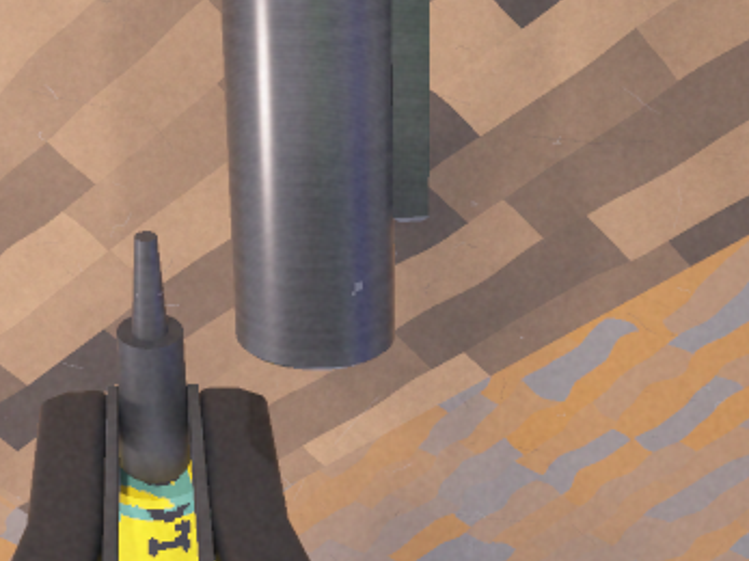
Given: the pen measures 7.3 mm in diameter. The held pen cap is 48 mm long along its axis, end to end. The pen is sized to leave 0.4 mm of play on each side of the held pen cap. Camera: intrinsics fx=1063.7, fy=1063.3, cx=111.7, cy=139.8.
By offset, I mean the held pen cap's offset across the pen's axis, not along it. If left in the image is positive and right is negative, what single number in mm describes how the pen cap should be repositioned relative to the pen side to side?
+14.2 mm
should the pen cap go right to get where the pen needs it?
no
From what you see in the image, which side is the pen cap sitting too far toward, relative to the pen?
The right
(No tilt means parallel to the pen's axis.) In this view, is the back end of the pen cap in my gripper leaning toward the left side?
Yes
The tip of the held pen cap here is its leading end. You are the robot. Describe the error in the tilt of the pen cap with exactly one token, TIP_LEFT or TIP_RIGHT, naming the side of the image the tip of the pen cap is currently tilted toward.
TIP_RIGHT
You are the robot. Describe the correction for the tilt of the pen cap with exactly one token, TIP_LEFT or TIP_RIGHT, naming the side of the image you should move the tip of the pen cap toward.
TIP_LEFT
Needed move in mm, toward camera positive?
-18.5 mm
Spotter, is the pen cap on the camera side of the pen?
Yes
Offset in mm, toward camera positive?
18.5 mm
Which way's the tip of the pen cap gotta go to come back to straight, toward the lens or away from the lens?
Away
